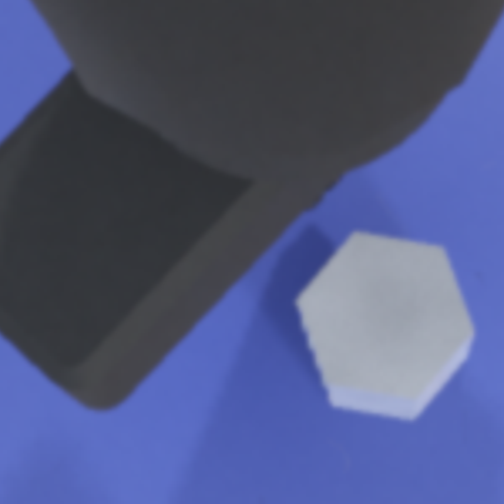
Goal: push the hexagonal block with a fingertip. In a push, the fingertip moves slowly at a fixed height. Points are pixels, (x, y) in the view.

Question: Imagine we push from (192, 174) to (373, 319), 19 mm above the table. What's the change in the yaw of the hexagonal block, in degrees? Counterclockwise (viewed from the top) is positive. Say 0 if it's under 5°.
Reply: 0
